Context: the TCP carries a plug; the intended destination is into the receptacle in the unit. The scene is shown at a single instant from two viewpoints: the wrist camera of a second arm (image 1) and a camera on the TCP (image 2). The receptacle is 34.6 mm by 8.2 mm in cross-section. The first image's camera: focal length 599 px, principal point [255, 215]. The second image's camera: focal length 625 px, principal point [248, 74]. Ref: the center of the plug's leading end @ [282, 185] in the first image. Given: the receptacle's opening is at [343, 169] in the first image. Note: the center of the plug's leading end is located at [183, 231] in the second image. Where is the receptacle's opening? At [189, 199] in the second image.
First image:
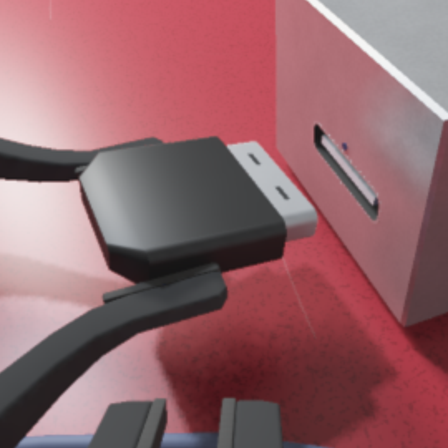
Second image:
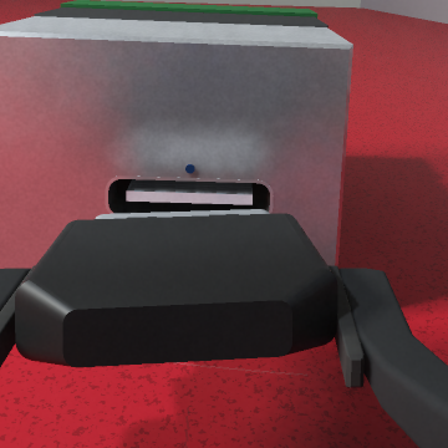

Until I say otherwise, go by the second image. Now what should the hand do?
Tilt the plug's tail end 2° to the left and 9° away from the viewer, pivoting on its leading end. Twist it 2° clockwise, as seen from its tail end. Then push it straight in.
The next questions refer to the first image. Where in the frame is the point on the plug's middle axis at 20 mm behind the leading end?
[204, 200]
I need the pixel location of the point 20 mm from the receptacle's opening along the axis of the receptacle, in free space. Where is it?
[268, 189]
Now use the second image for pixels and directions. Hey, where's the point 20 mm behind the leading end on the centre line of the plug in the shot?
[182, 265]
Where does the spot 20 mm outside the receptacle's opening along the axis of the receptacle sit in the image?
[181, 239]
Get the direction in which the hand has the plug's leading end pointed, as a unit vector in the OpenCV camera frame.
[-0.09, -0.02, 1.00]
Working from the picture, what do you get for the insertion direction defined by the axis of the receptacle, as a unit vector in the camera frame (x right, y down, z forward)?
[-0.02, -0.17, 0.99]
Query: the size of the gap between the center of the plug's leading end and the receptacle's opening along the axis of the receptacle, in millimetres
16
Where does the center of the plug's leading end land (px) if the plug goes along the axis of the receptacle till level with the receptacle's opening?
[189, 199]
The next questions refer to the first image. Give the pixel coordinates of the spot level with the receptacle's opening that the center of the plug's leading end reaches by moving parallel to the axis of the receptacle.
[343, 169]
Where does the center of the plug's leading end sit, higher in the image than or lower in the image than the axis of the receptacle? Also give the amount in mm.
0 mm
